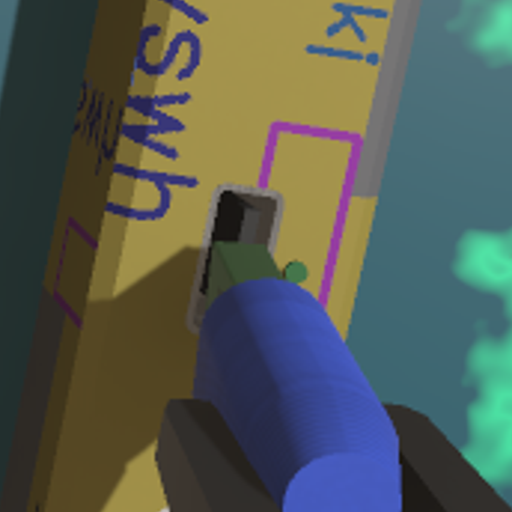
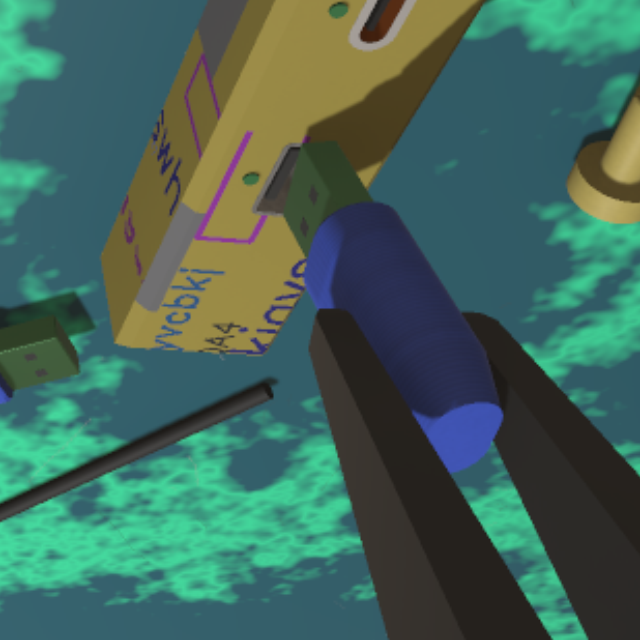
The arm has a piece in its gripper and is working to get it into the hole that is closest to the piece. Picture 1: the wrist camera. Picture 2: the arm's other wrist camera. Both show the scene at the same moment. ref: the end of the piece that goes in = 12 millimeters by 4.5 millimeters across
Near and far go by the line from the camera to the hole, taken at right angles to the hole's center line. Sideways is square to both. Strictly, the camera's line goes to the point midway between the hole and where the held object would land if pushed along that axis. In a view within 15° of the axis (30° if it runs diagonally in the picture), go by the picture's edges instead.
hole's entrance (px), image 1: [234, 262]
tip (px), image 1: [231, 305]
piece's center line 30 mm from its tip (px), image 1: [309, 468]
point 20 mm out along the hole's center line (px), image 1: [316, 327]
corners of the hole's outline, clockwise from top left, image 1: [220, 189], [278, 198], [248, 335], [191, 326]
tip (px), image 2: [308, 177]
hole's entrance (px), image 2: [291, 180]
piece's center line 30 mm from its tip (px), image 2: [419, 369]
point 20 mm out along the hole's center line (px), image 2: [332, 314]
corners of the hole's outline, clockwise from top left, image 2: [289, 145], [329, 149], [292, 213], [254, 210]
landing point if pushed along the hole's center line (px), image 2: [303, 163]
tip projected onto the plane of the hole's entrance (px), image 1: [223, 298]
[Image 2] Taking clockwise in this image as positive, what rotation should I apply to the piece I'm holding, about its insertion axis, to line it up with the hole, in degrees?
+7°
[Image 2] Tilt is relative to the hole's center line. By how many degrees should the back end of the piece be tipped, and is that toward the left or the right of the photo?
9°, toward the left.
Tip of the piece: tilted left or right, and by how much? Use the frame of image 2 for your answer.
Left by 9°
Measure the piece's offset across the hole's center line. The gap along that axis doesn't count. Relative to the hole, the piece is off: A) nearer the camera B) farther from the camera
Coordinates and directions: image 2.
A
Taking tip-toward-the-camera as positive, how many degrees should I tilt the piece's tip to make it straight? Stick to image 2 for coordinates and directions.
4 degrees
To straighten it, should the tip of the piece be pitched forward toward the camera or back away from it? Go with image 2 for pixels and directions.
The tip should be pitched forward toward the camera.
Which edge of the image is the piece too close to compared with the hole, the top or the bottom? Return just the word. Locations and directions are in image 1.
bottom
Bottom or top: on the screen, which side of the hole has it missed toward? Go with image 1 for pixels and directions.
bottom
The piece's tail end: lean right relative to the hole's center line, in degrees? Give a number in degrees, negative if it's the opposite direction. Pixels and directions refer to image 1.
-7
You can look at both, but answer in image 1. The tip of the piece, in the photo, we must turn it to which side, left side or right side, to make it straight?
left
